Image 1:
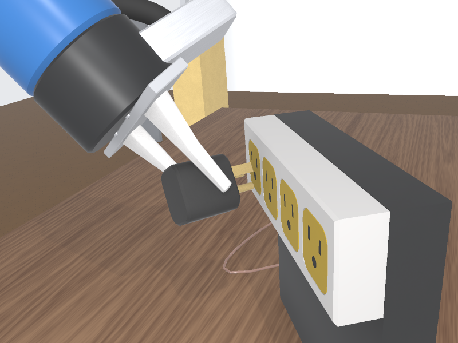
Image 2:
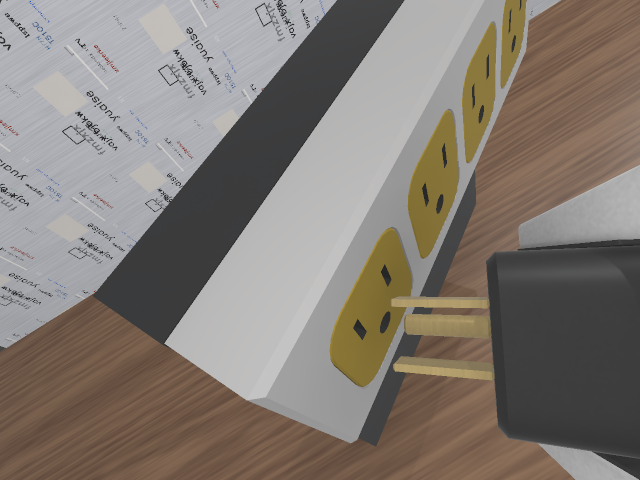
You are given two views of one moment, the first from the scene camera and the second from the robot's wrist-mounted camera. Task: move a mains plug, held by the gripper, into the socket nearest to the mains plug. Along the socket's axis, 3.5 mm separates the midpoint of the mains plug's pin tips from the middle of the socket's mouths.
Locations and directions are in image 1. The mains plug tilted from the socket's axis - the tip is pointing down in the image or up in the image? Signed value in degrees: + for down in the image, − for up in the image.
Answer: -6

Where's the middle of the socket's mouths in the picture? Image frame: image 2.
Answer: (379, 312)

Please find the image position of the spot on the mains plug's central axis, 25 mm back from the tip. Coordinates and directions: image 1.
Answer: (215, 185)

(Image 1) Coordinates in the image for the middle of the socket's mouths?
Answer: (254, 167)

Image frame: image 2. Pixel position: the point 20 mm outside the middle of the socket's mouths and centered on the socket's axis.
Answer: (477, 349)

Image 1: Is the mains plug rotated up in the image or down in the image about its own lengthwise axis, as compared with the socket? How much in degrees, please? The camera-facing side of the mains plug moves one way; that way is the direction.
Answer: 30° up

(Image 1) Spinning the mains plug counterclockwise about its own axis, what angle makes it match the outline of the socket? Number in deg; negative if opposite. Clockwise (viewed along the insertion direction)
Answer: -30

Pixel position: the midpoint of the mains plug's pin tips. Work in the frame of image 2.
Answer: (400, 328)

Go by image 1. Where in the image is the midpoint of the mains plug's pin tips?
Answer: (249, 176)

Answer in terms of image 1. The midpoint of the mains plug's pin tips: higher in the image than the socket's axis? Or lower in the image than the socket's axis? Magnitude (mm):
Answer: 5.6 mm lower

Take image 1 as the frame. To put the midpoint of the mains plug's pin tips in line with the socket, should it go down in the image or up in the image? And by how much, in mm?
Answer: 5.6 mm up

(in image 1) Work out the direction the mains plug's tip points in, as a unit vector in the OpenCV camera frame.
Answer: [0.86, -0.21, 0.46]

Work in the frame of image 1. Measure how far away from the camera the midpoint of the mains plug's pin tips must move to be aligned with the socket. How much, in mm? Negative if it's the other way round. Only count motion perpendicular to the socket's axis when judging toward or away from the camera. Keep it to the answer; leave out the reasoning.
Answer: -2.2

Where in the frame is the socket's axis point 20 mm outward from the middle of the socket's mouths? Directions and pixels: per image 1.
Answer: (223, 171)

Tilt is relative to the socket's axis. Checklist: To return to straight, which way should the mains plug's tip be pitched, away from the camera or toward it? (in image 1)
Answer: The tip should be pitched 18° toward the camera.

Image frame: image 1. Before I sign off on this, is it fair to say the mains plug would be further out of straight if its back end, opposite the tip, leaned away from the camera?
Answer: No

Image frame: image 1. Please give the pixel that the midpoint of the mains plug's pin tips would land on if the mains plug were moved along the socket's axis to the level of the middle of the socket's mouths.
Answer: (255, 176)

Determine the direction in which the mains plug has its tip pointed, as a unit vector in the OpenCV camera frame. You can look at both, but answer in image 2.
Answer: [-0.91, 0.06, 0.42]

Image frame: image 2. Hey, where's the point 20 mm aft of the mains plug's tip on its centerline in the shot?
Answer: (501, 332)

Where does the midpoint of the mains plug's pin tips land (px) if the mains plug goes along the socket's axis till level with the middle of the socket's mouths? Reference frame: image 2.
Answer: (385, 322)

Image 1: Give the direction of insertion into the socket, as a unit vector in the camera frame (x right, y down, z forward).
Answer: [0.98, -0.13, 0.15]
